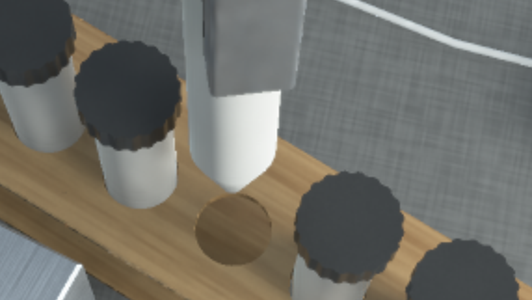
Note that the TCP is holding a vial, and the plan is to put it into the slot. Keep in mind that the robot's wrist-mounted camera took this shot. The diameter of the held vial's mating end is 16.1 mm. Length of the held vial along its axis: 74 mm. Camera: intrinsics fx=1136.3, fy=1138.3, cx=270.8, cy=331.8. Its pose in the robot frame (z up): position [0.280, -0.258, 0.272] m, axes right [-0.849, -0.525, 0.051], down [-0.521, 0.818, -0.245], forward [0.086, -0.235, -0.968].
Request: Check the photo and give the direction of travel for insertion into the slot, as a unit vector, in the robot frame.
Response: [0.00, 0.00, -1.00]

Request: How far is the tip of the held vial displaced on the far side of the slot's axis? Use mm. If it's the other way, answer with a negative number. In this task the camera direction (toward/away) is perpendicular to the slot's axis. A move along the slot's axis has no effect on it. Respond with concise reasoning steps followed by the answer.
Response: Lower end at (232, 184), slot at (233, 229)
Gap along the axis ≈ 27.0 mm
Pushed straight in, it lands at (229, 229)
Its miss has a component of 1.0 px nearer to the camera
Scale that way ≈ 4.31 px/mm
Offset = 1.0 / 4.31 = 0.2 mm
Answer: -0.2

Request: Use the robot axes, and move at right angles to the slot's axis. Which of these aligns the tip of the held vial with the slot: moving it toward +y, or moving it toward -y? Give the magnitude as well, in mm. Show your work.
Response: Move to the right ≈ 0.7 mm, along [-0.87, -0.49, 0.00]
Move further from the camera ≈ 0.2 mm, along [0.49, -0.87, 0.00]
y: 0.7 × -0.49 + 0.2 × -0.87 = -0.5 mm
Answer: -y, 0.5 mm

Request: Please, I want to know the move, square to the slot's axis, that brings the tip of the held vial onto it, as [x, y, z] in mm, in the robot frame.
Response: [-0.5, -0.6, 0.0]

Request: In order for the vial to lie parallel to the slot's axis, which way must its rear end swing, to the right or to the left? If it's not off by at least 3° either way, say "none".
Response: none

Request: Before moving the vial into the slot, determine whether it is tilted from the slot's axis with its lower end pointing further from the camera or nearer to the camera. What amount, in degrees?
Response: nearer, 8°

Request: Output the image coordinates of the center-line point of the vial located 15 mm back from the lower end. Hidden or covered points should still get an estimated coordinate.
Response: (232, 143)

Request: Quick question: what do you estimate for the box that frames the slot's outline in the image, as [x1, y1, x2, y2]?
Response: [194, 192, 271, 265]

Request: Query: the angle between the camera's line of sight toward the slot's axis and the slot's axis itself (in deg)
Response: 19°

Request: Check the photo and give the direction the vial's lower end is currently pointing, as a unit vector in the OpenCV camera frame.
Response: [-0.04, 0.38, 0.92]

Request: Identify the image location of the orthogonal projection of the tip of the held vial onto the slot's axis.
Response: (236, 183)
